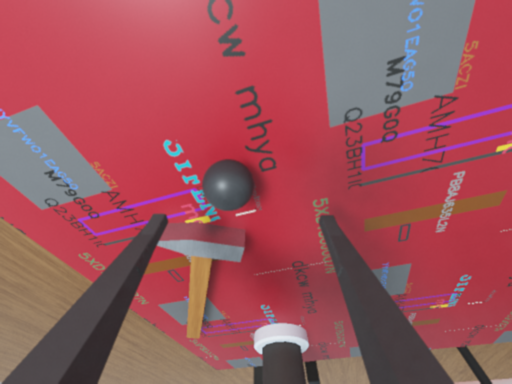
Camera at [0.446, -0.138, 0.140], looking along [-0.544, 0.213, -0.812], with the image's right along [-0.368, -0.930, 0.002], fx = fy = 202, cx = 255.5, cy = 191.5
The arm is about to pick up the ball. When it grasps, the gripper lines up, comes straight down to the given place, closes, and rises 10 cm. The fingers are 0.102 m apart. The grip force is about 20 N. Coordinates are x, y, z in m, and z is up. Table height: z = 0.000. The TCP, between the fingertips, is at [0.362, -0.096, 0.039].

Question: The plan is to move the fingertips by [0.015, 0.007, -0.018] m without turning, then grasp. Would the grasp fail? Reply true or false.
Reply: false

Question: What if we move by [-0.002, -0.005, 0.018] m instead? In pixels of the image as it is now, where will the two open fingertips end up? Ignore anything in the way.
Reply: [166, 238] and [334, 239]

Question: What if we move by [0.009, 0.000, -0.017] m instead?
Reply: [168, 193] and [310, 194]
